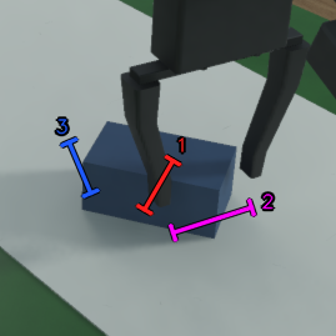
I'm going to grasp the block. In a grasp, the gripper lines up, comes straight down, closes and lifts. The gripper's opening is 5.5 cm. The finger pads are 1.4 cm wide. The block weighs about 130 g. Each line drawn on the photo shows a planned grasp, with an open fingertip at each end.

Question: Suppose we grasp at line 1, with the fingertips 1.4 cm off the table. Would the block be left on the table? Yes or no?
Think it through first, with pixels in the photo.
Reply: Open fingertips: [144, 209] and [172, 160]
Way in: clear.
The fingers overlap it by 2.2 cm from their tips.
Width at the pads: 4.7 cm
Once gripped, the pads press on it head-on.
Weight: about 130 g
Center of mass: [159, 178], 0.1 cm horizontally from the middle of where it's gripped
The pads can hold that.
Answer: No
